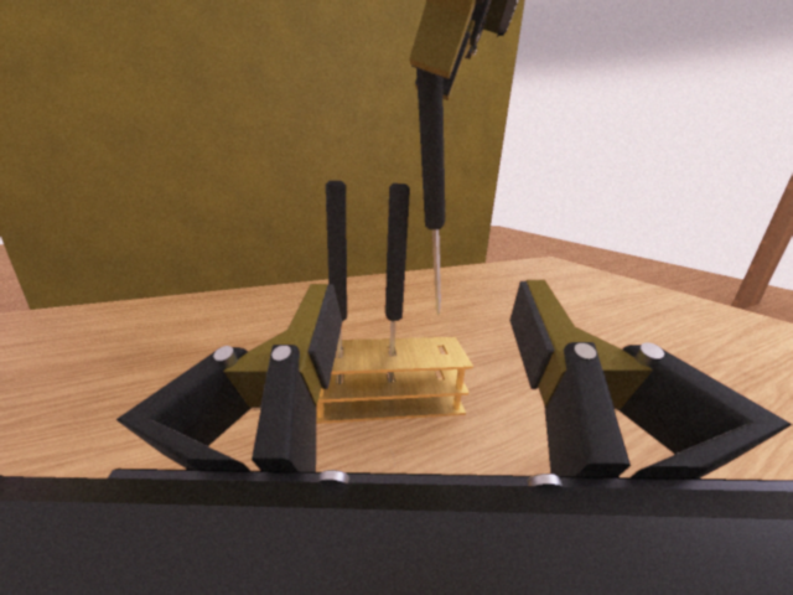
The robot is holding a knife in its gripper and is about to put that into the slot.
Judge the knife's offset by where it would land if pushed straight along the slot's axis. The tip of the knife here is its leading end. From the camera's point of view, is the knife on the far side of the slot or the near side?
The far side
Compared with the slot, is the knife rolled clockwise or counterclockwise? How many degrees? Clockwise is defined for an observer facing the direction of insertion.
Unclear from this view: probably between 31° clockwise and 4° counterclockwise. I'd look again from closer, or from another side.
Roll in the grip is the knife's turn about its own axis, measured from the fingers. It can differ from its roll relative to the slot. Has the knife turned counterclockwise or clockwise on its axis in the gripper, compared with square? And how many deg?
Can't tell exactly from this view: somewhere between 25° clockwise and 10° counterclockwise. I'd look again from closer, or from another side.
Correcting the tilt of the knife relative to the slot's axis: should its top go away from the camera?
yes
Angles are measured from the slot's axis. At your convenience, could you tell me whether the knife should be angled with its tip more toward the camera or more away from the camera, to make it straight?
Toward
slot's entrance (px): (442, 349)
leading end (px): (438, 314)
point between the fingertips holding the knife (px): (430, 81)
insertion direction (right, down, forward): [-0.05, 0.93, 0.36]
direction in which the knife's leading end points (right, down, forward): [0.10, 0.85, 0.52]
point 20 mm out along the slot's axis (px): (444, 323)
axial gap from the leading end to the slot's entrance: 25.2 mm
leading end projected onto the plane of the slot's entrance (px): (435, 345)
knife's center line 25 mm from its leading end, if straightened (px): (442, 280)
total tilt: 13°
